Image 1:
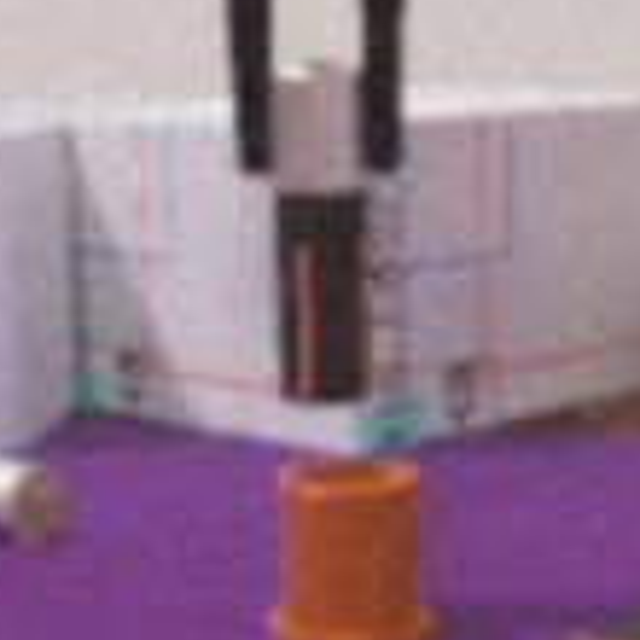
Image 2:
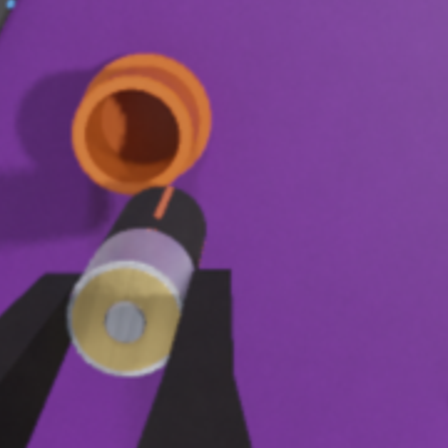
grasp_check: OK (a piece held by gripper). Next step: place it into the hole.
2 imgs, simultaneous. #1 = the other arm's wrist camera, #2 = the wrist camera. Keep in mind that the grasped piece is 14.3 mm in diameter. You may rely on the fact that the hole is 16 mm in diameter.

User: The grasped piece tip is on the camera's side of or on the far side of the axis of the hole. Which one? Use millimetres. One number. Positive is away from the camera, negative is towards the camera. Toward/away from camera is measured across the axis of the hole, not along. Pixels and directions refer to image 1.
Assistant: +14.7
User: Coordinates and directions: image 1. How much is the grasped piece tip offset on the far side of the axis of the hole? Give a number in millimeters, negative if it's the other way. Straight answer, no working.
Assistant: +14.7
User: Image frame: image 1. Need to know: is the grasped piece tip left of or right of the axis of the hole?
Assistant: left
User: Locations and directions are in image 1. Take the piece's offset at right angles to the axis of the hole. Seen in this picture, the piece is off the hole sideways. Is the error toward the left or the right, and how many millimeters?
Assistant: Toward the left, 2.6 mm
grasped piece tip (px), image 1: [326, 398]
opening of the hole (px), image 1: [346, 473]
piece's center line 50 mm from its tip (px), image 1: [317, 69]
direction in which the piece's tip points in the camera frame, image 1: [0.02, 0.95, 0.32]
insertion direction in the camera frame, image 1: [0.02, 0.95, 0.32]
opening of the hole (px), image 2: [132, 136]
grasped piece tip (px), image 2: [162, 228]
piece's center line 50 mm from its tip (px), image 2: [126, 320]
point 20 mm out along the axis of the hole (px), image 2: [117, 155]
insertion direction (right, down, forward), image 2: [-0.01, -0.19, 0.98]
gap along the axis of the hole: 8.3 mm
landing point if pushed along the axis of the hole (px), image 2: [166, 217]
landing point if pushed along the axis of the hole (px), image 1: [327, 451]
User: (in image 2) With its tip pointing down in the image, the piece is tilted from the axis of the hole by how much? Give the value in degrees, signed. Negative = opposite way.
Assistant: 0
